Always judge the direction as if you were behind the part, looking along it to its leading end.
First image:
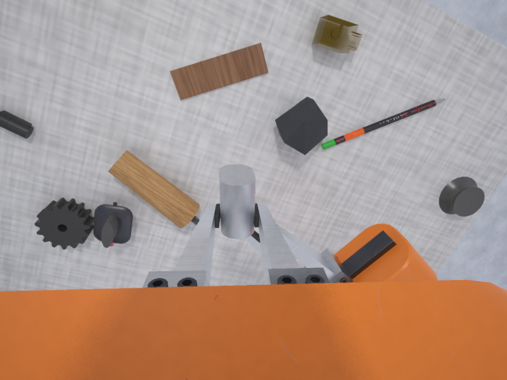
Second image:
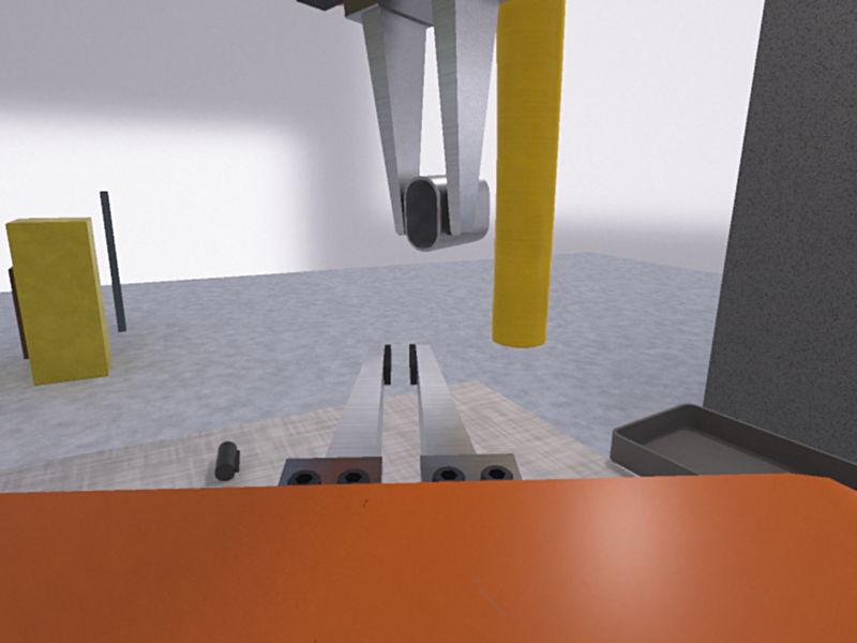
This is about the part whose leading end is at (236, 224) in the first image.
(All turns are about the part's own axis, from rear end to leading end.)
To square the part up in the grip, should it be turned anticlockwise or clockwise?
Clockwise
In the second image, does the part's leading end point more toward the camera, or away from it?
Toward
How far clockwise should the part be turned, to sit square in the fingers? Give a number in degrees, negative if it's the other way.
4.7
